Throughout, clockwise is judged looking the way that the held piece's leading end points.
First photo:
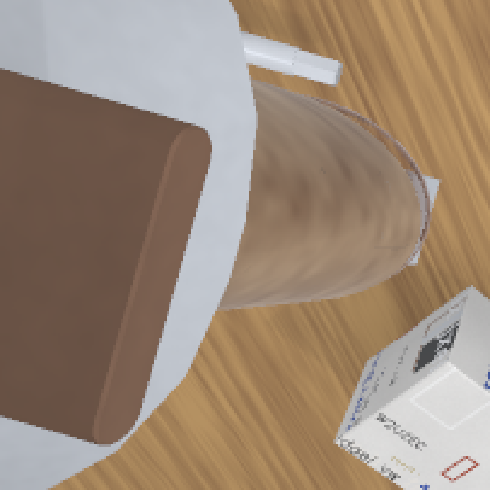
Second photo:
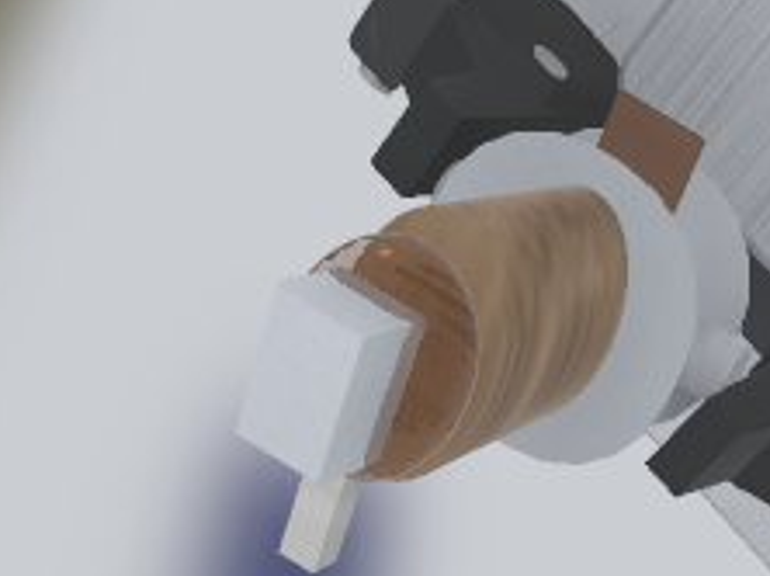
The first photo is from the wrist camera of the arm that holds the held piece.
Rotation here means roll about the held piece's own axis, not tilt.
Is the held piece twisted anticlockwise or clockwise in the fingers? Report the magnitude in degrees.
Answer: 17.3 degrees clockwise

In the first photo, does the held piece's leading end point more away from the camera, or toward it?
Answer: away

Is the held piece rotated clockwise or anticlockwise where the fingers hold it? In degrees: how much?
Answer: 17.3 degrees clockwise
